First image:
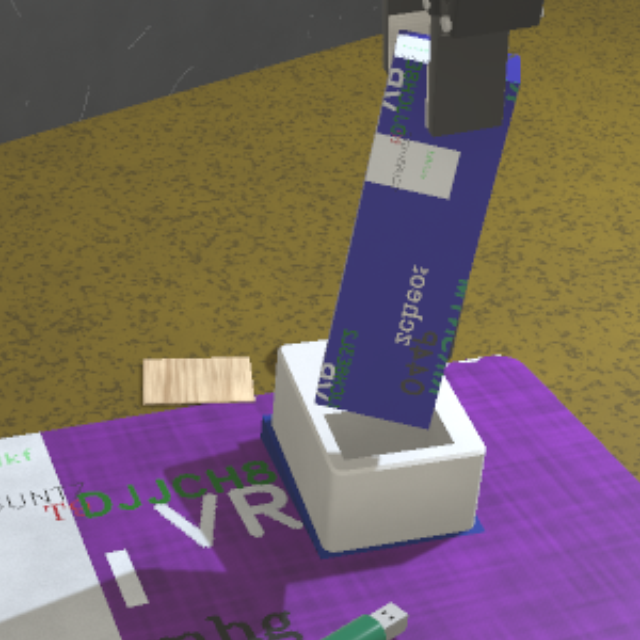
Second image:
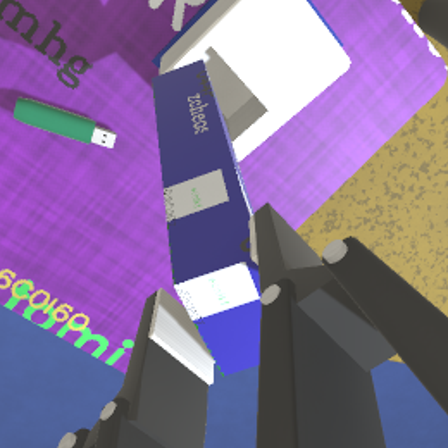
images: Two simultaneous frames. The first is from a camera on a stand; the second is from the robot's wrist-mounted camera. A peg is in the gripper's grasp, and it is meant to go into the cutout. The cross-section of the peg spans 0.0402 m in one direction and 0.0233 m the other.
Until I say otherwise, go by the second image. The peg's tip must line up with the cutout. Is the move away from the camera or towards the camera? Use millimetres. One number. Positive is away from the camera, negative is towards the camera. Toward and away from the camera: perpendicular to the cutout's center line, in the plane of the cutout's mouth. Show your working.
The second image: tip at [193, 110], cutout at [221, 97]
The first image: tip at [374, 397], cutout at [388, 429]
Let g be the gap along the axis, d the offset away from the second image's camera, and s the offset to the right in the second image
s ≈ -13.7 mm
In the second image it looks 3.7 mm out along the axis: 0.33 g + 0.94 d + 0.07 s = 3.7
In the first image it looks 10.1 mm out along the axis: 0.78 g - 0.16 d + 0.61 s = 10.1
Solving: g = 23.0 mm, d = -3.1 mm
Answer: 3.1
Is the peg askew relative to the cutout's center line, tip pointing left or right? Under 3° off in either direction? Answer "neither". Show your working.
Tip at [193, 110]
50 mm back along its center line: [205, 167]
If it were straight, that would be at [194, 157]
The difference has a component of 10.6 px right
At about 2.63 px/mm, that's 10.6 / 2.63 = 4.0 mm
Its back end leans asin(4.0 / 50) = 5° that way, so its tip points left
Answer: left
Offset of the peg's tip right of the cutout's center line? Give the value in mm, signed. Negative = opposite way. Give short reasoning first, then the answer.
Tip at [193, 110], cutout at [221, 97]
Gap along the axis ≈ 23.1 mm
Pushed straight in, it lands at [192, 93]
Its miss has a component of 28.2 px left
Scale that way ≈ 2.07 px/mm
Offset = 28.2 / 2.07 = 13.6 mm
Answer: -13.6
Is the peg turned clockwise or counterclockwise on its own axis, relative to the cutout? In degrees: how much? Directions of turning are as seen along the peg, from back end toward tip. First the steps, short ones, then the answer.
Across its tip, its midline runs from [169, 119] to [217, 101]
Matched to the cutout, that would run from [174, 127] to [212, 92]
So it's rolled about 24° clockwise
Answer: clockwise, 24°
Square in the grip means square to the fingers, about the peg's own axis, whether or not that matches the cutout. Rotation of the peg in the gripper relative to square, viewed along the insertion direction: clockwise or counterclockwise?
Clockwise
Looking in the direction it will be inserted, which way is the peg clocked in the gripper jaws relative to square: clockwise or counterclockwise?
Clockwise
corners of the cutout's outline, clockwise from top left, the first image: [323, 414], [430, 399], [454, 443], [344, 460]
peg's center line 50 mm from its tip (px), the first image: [404, 275]
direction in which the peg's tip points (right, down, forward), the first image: [-0.19, 0.91, 0.37]
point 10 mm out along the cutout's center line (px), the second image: [222, 104]
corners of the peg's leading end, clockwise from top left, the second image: [151, 78], [202, 58], [231, 139], [184, 156]
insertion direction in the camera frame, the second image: [-0.06, -0.60, 0.80]
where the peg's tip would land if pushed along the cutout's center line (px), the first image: [367, 449]
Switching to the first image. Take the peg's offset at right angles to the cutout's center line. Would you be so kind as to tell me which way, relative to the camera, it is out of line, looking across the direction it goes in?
Toward the camera
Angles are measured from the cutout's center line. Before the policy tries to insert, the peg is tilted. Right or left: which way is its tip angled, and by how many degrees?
Left, 6 degrees
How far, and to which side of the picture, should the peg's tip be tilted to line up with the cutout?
6° to the right
